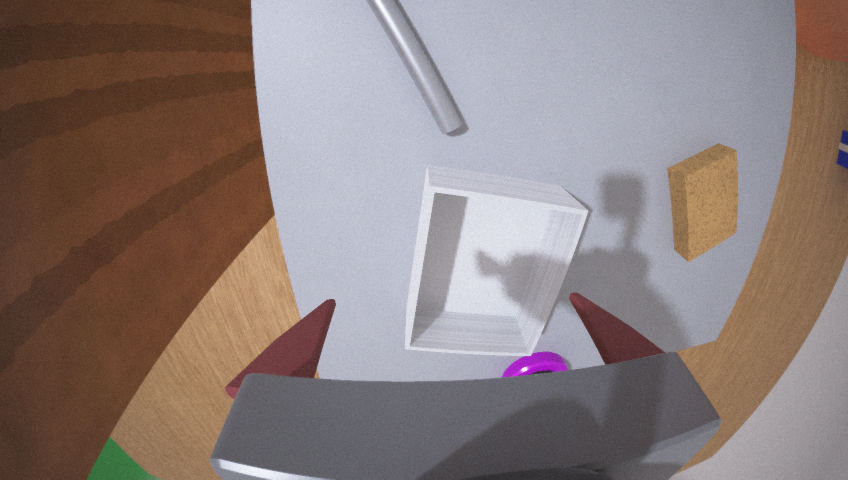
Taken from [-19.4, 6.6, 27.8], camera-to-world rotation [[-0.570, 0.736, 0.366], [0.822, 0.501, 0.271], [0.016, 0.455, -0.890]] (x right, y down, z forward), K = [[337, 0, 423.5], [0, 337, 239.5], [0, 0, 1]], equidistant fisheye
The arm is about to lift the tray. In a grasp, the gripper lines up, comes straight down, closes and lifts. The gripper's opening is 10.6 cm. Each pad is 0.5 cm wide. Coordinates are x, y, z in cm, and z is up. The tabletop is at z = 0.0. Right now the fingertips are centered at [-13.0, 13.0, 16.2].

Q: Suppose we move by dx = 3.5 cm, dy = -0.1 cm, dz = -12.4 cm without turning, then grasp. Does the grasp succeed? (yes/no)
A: yes

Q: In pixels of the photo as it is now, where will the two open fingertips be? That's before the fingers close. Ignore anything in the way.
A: [347, 234] and [479, 232]

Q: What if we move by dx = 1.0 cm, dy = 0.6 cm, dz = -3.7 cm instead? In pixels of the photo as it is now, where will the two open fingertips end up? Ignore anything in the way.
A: [351, 278] and [540, 274]

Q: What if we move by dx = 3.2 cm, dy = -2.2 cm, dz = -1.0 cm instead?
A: [276, 310] and [488, 310]

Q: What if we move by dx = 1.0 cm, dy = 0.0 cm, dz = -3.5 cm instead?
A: [340, 274] and [534, 271]

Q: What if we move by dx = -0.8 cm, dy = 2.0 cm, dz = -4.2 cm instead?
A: [389, 262] and [573, 258]
